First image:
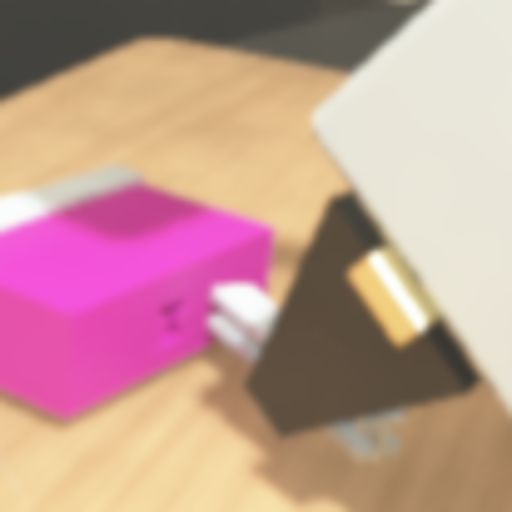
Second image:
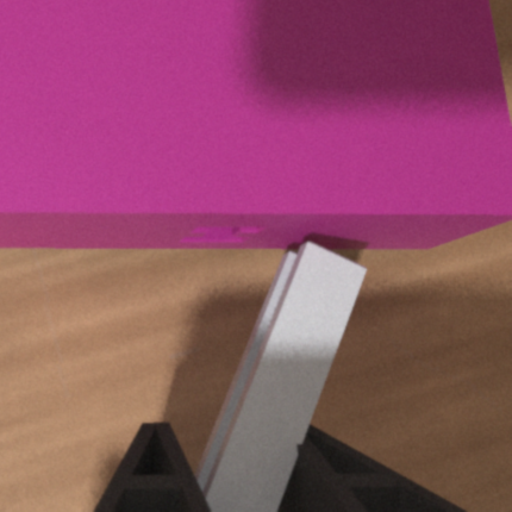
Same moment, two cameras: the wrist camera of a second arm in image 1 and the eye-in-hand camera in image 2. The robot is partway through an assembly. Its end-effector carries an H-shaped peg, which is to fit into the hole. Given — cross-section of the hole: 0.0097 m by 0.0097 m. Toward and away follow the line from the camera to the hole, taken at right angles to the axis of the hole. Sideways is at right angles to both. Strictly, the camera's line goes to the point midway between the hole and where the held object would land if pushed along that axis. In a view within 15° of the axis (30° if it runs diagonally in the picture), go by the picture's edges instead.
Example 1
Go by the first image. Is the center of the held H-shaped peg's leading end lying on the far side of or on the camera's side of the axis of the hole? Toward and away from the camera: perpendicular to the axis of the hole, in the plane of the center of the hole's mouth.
far side
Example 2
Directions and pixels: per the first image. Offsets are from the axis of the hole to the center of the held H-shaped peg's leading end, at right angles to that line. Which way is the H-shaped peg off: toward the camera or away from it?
Away from the camera, 12.9 mm.
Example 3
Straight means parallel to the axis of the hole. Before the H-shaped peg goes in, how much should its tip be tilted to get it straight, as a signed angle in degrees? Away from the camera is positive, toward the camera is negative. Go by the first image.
-24°
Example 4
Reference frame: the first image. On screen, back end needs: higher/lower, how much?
Higher, 12°
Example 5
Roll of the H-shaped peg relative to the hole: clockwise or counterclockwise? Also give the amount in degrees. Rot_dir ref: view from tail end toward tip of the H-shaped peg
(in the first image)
counterclockwise, 1°
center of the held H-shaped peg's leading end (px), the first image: (228, 305)
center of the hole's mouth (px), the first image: (173, 322)
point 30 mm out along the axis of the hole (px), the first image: (287, 368)
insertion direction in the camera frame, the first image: [-0.79, -0.38, 0.47]
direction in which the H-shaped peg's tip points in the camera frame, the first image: [-0.44, -0.51, 0.74]
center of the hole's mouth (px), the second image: (221, 234)
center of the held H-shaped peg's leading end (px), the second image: (324, 259)
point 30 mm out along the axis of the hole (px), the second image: (236, 436)
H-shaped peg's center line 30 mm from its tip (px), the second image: (252, 443)
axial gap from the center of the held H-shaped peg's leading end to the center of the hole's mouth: 4.1 mm
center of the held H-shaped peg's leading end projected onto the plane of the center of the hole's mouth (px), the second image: (321, 233)
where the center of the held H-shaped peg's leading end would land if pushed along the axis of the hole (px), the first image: (213, 299)
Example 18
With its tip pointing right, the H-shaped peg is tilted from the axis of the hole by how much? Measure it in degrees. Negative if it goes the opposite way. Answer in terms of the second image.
24
